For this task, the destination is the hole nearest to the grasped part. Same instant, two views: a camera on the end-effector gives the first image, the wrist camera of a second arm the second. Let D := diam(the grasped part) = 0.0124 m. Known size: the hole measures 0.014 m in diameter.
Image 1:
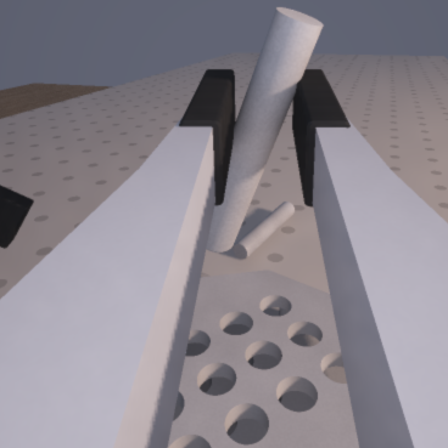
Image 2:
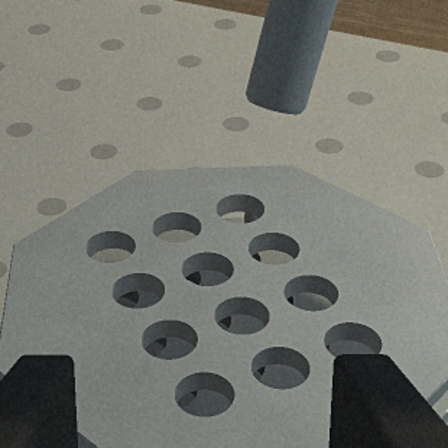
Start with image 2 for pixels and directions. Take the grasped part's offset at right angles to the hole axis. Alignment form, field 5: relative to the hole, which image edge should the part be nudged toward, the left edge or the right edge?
Left edge
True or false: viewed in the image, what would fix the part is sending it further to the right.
False
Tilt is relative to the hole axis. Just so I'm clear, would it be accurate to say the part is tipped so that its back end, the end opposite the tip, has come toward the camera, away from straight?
No
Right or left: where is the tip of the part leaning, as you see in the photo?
left
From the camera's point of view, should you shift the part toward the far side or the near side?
The near side
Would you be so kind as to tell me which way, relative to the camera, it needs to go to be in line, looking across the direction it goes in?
Toward the camera
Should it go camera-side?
Yes.
